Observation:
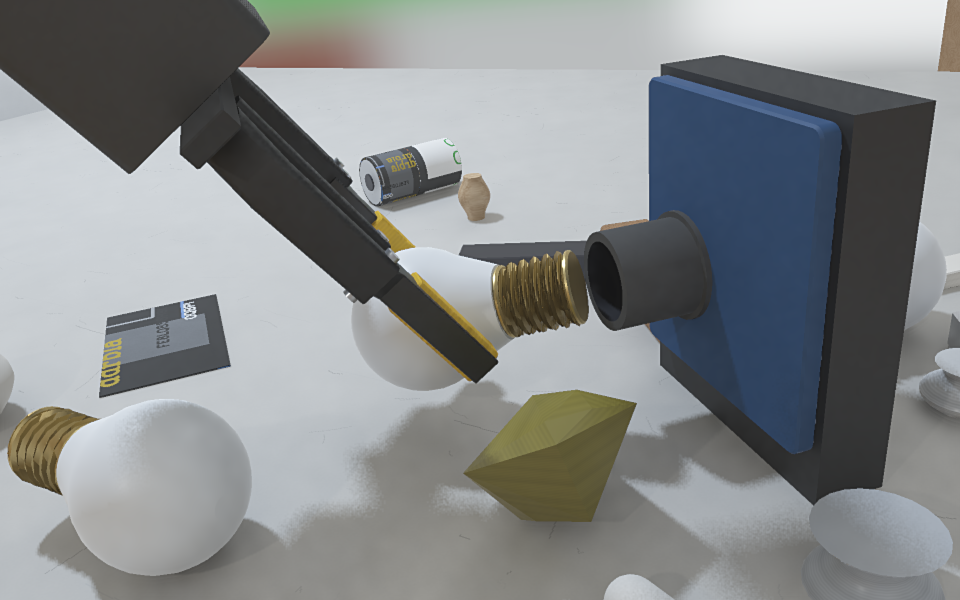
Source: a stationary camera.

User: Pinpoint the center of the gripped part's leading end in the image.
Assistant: [578, 286]
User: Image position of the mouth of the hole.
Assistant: [604, 281]
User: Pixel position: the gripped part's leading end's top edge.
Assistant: [571, 251]
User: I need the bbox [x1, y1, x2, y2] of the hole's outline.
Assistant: [587, 241, 622, 321]
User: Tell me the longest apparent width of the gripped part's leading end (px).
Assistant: 71
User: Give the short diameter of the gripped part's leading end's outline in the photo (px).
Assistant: 16
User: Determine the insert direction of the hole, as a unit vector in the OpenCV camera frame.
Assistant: [0.95, -0.20, 0.23]
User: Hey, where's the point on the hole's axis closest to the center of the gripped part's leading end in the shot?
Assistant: [578, 287]
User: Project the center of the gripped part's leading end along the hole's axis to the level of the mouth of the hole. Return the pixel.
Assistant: [603, 280]
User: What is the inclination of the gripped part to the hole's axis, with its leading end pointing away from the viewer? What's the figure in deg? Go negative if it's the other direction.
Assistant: -33
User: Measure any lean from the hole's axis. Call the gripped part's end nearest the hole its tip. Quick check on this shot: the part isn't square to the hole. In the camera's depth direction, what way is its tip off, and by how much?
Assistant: Toward the camera, 33°
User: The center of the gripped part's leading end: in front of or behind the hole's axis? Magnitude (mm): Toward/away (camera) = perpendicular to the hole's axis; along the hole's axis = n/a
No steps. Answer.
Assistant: 0.3 mm behind
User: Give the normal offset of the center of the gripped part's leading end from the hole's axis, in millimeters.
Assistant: 0.4
